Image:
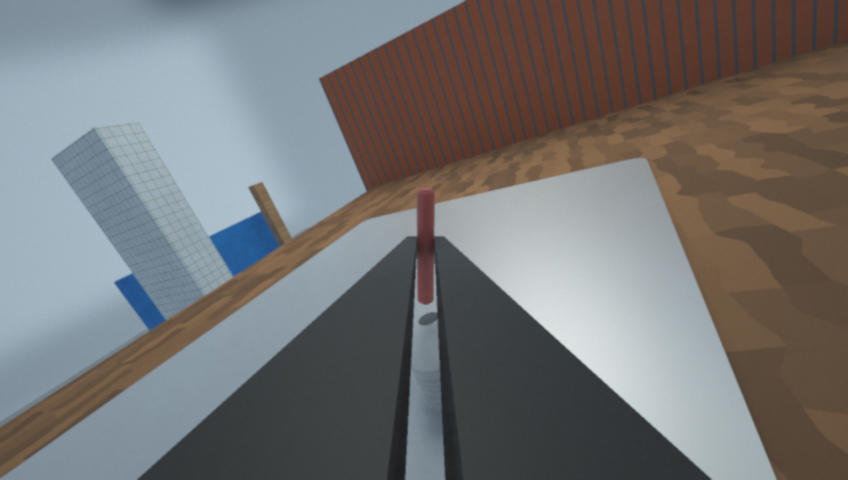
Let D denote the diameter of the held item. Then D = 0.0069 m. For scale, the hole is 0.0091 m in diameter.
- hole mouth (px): [428, 318]
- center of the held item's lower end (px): [425, 302]
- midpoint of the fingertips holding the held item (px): [425, 242]
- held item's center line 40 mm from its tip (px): [425, 207]
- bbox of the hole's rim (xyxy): [418, 311, 438, 325]
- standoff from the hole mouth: 7 mm
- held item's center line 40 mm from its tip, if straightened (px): [389, 213]
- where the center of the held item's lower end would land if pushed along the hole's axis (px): [431, 316]

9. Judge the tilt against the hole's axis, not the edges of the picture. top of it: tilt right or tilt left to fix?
left

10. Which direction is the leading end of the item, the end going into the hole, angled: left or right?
left

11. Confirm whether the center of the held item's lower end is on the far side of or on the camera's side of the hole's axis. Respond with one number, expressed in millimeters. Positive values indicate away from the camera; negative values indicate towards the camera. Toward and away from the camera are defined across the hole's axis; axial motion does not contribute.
1
